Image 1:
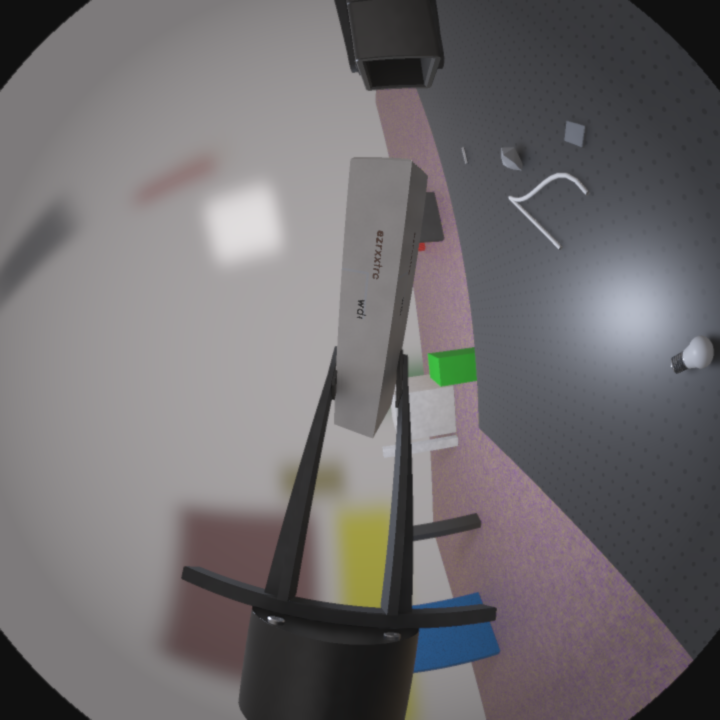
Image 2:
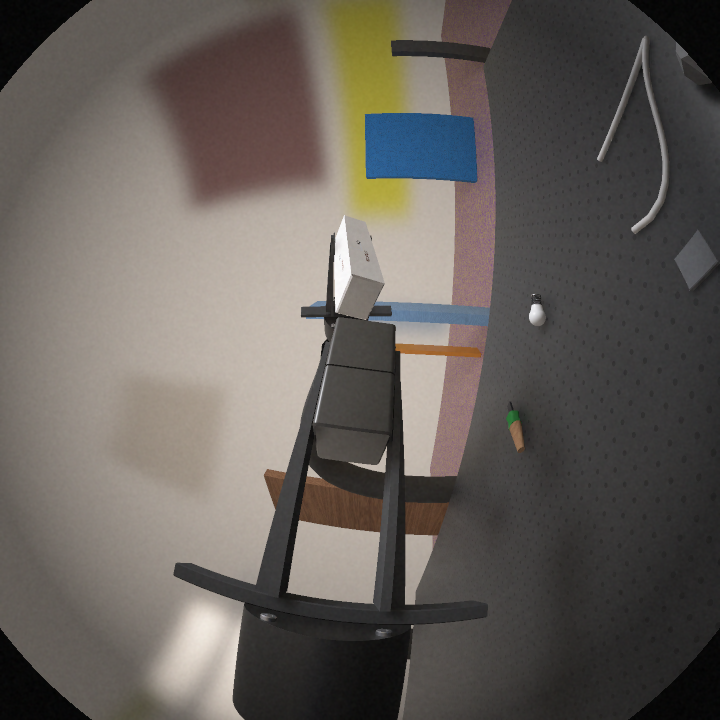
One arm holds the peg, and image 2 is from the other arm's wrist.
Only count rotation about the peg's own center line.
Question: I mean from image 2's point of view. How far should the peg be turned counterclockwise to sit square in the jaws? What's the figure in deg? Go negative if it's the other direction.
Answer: 18

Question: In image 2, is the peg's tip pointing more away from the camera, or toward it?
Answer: toward

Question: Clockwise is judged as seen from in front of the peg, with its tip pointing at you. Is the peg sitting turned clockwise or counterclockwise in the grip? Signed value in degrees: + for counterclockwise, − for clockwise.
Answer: -18

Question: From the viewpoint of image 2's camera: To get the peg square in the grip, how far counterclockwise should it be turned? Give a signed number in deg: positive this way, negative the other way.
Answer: 18

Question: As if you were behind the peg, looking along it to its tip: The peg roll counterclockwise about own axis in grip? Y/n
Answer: yes
